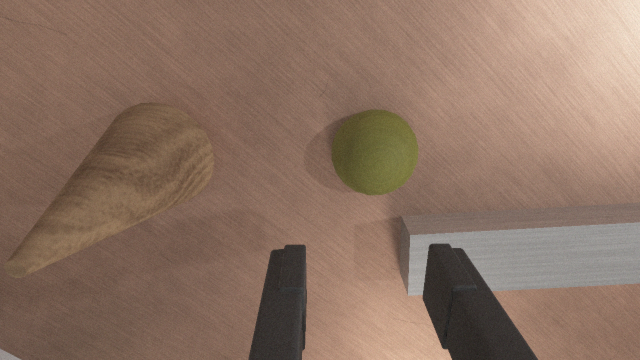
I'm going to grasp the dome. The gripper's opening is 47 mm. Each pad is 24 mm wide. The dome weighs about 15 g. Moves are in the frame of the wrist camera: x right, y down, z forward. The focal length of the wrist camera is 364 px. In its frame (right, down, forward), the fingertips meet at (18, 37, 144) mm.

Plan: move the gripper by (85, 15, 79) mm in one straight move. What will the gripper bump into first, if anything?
The steel bar

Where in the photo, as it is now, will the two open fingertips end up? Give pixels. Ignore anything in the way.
(451, 265) and (527, 264)

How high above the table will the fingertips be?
-1 mm

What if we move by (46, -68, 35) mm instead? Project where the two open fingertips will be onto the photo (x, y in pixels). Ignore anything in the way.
(402, 116) and (498, 116)
